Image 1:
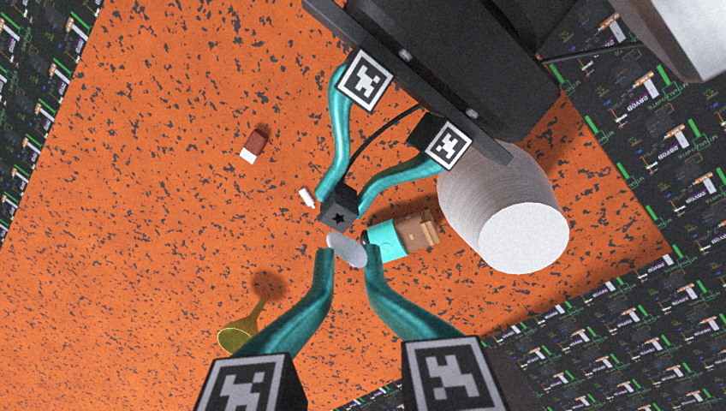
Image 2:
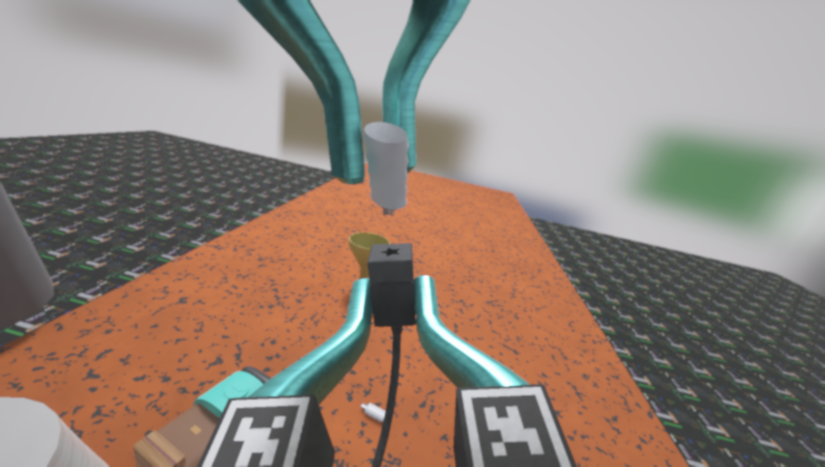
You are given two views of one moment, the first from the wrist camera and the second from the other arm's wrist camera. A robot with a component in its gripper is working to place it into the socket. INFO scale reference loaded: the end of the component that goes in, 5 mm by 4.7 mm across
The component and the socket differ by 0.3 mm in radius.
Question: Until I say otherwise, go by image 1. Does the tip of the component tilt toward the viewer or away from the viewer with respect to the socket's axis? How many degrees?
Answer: Away, 31.0°
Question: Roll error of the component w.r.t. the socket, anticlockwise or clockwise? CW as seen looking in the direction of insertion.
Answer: Clockwise
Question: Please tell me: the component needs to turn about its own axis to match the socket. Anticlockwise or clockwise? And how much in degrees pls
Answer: Anticlockwise, 23.3°
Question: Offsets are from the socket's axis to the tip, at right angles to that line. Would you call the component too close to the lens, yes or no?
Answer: No
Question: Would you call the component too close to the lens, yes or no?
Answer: No
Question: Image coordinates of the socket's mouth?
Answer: (339, 218)
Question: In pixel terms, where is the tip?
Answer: (333, 241)
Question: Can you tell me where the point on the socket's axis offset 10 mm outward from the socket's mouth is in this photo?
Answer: (339, 232)
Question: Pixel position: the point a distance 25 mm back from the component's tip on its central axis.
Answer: (352, 252)
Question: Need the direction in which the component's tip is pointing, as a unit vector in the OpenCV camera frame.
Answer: [-0.33, -0.04, 0.94]
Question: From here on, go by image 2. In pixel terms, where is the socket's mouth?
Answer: (390, 251)
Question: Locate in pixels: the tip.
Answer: (389, 210)
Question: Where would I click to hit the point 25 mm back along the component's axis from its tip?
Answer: (386, 145)
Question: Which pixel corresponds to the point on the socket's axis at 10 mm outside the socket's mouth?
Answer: (388, 220)
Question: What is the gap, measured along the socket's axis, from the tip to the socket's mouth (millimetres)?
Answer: 11.7 mm
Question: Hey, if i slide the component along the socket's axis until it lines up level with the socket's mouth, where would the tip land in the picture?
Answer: (391, 246)
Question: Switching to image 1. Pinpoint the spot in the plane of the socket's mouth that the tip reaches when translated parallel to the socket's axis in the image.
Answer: (334, 224)
